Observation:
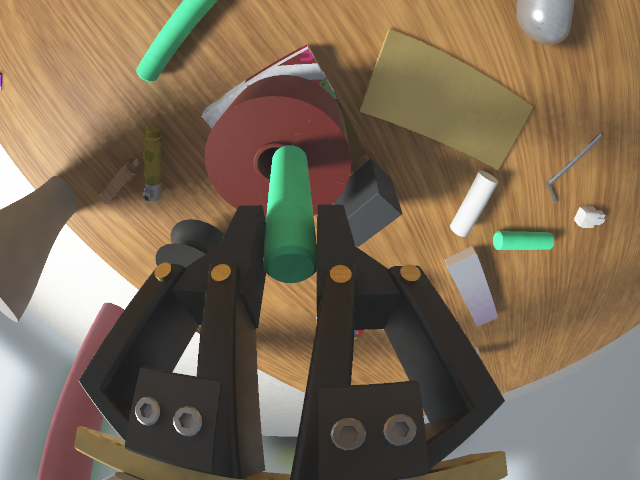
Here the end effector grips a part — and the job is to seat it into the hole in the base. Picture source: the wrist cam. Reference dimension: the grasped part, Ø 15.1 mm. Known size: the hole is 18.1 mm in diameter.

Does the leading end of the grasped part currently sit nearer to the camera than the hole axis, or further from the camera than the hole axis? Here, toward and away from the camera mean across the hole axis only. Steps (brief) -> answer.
Tip at [289, 159], hole at [277, 164]
Gap along the axis ≈ 0.7 mm
Pushed straight in, it lands at [289, 158]
Its miss has a component of 8.6 px nearer to the camera
Scale that way ≈ 1.9 px/mm
Offset = 8.6 / 1.9 = 4.5 mm
=> nearer
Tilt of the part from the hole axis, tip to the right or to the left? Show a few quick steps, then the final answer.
Tip at [289, 159]
50 mm back along its center line: [290, 238]
If it were straight, that would be at [276, 244]
The difference has a component of 12.5 px to the right
At about 3.34 px/mm, that's 12.5 / 3.34 = 3.7 mm
Its tail end leans asin(3.7 / 50) = 4° that way, so its tip points to the left
=> left
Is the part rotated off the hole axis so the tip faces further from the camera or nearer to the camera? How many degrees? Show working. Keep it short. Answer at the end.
If it were straight, the part would be seen about 31° from end-on
It's seen about 27° from end-on
Its tail end leans 31 - 27 = 4° nearer to the camera, so its tip points further from the camera
=> further, 4 degrees
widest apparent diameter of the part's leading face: 28 px
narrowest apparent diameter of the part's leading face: 24 px
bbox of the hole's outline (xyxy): [257, 147, 297, 181]
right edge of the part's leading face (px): [303, 161]
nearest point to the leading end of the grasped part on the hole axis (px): [277, 165]
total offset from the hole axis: 6.7 mm
